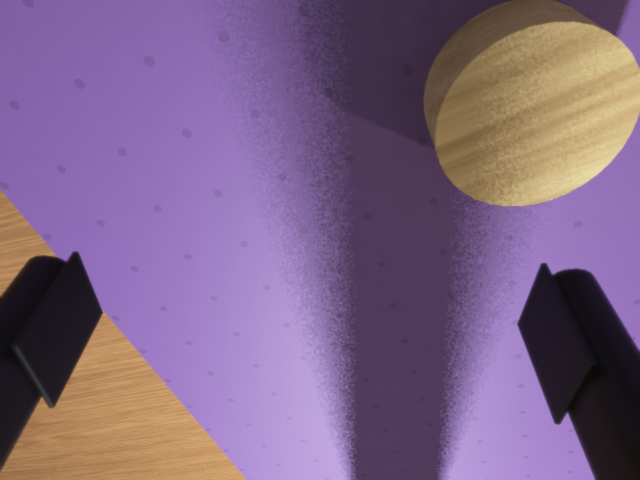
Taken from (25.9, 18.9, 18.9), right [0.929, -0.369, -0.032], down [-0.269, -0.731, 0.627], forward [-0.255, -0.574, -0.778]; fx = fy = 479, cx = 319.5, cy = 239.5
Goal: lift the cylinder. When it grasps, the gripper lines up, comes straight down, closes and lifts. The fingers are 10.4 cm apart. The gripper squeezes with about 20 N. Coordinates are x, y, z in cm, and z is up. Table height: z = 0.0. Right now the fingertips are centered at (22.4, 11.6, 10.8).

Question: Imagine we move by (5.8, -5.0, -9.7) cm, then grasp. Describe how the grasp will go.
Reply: A finger catches its edge, and pushes it aside.
